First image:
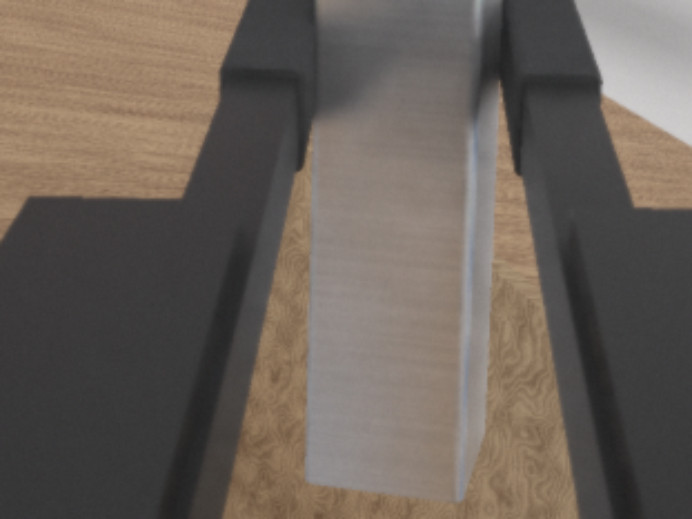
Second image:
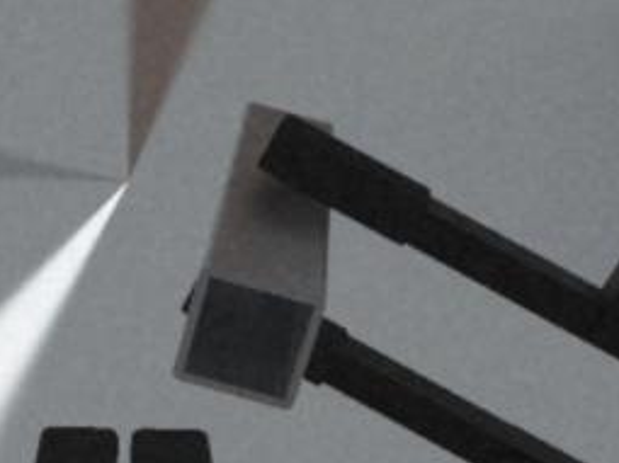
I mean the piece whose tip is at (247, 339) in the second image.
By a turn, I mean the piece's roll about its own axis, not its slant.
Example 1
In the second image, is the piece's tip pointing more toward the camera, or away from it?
toward

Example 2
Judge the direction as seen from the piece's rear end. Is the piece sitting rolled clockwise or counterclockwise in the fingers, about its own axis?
clockwise

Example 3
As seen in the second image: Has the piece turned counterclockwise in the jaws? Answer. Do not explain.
yes

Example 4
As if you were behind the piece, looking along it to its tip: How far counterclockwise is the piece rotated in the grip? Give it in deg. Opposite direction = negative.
-11
